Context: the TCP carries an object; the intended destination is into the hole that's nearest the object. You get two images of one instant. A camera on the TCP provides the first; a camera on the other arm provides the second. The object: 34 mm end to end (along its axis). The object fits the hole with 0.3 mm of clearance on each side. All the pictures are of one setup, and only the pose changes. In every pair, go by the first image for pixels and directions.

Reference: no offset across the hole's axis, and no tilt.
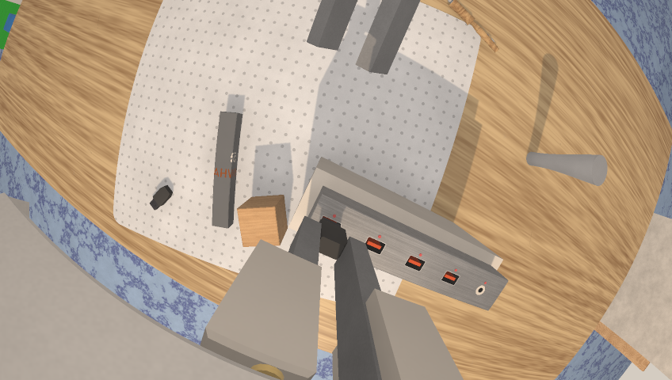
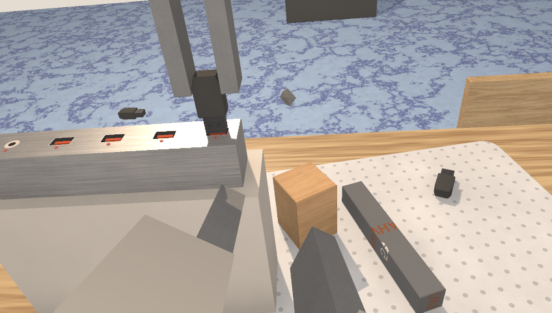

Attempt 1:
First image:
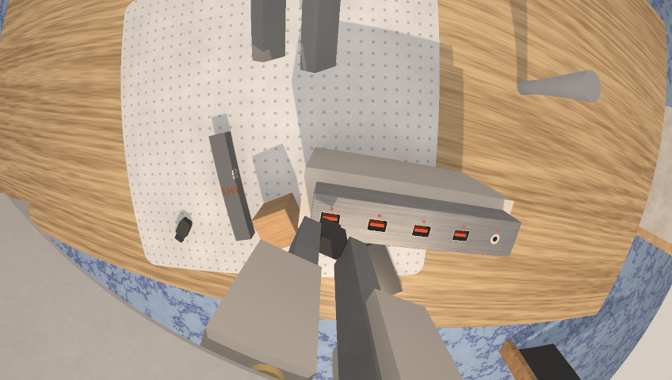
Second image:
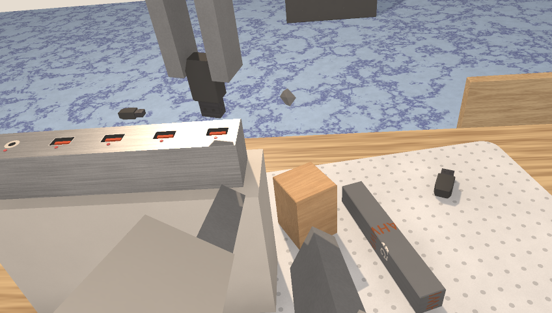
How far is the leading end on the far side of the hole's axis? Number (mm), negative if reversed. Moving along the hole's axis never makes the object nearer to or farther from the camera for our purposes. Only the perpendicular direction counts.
-0.2
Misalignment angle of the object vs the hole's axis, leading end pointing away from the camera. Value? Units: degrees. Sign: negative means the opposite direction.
5
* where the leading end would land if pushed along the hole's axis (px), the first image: [329, 218]

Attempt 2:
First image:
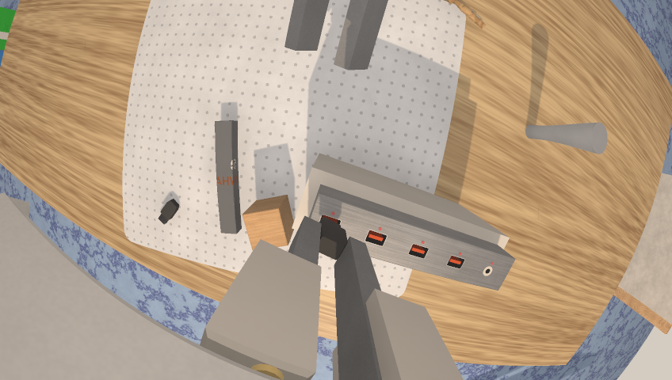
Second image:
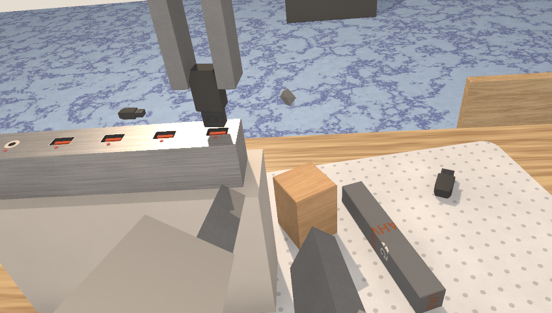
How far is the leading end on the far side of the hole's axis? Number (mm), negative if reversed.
0.0
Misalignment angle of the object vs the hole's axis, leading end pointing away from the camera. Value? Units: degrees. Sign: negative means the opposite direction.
2
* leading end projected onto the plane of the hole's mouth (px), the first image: [329, 223]
